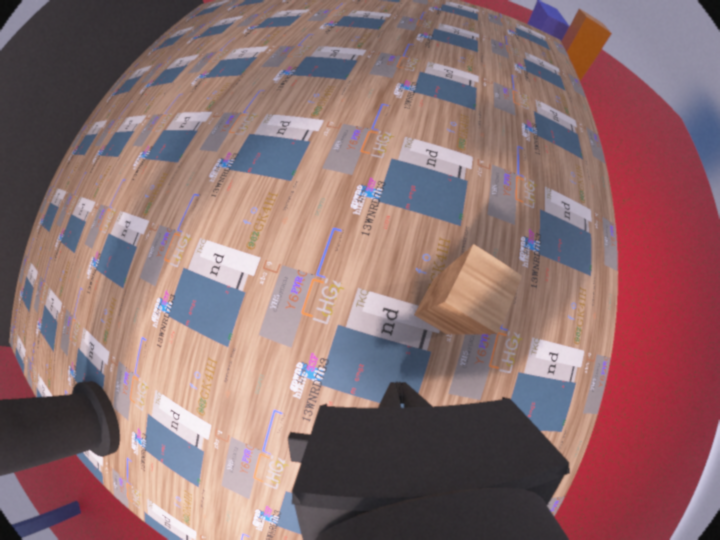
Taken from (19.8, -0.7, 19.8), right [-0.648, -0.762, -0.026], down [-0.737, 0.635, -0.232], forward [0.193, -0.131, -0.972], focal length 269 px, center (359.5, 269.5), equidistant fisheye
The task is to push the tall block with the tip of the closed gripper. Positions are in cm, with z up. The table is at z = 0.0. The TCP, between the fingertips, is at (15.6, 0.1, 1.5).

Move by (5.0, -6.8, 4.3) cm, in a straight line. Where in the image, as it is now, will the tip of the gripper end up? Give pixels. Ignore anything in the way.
(437, 248)

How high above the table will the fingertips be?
5.8 cm

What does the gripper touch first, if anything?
The tall block

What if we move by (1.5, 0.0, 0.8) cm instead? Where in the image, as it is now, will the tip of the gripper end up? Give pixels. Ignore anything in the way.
(383, 370)
